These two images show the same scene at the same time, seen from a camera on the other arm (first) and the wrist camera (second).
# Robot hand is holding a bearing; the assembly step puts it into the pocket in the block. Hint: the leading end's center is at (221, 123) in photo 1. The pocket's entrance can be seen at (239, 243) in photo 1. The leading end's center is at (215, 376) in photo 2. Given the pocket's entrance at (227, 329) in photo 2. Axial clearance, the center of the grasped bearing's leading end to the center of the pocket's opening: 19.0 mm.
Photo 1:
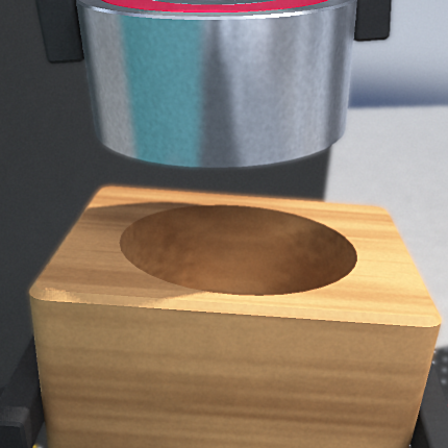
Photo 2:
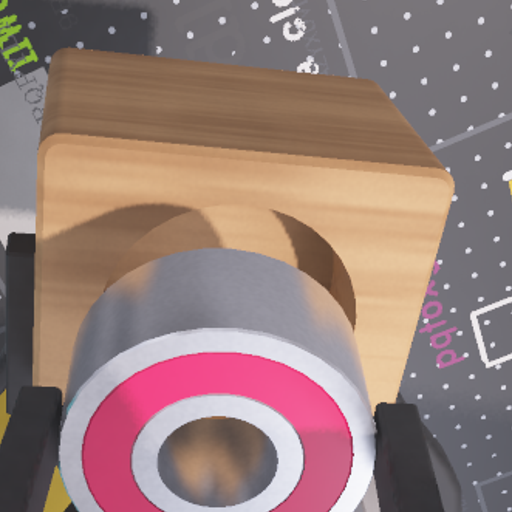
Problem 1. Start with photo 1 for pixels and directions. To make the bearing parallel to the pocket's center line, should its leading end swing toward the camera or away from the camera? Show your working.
If it were straight, the bearing would be seen about 78° from end-on
It's seen about 74° from end-on
Its rear end leans 78 - 74 = 4° toward the camera, so its leading end points away from the camera
Answer: toward
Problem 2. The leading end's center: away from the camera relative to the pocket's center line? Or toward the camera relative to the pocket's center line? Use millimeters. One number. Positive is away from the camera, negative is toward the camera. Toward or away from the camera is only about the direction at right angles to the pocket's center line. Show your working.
Photo 1: leading end at (221, 123), pocket at (239, 243)
Photo 2: leading end at (215, 376), pocket at (227, 329)
Let g be the gap along the axis, d the offset away from photo 1's camera, and s the offset to the right in photo 1
s ≈ -4.1 mm
In photo 1 it looks 18.6 mm out along the axis: 0.93 g + 0.36 d + 0.01 s = 18.6
In photo 2 it looks 6.0 mm out along the axis: 0.5 g - 0.83 d + 0.26 s = 6.0
Solving: g = 18.9 mm, d = 2.9 mm
Answer: 2.9
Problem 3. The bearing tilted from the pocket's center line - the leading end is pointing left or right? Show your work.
Leading end at (221, 123)
10 mm back along its center line: (219, 55)
If it were straight, that would be at (224, 54)
The difference has a component of 4.9 px left
At about 6.62 px/mm, that's 4.9 / 6.62 = 0.7 mm
Its rear end leans asin(0.7 / 10) = 4° that way, so its leading end points right
Answer: right
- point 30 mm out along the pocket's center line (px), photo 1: (252, 51)
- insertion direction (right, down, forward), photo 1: [-0.07, 0.84, 0.54]
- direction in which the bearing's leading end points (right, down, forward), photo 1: [0.00, 0.79, 0.61]
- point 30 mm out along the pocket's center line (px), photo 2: (252, 440)
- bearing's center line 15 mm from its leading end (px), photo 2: (217, 446)
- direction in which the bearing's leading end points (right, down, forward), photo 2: [-0.01, -0.66, 0.75]
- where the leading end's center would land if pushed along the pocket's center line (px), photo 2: (203, 312)
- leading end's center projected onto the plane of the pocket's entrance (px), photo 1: (216, 236)
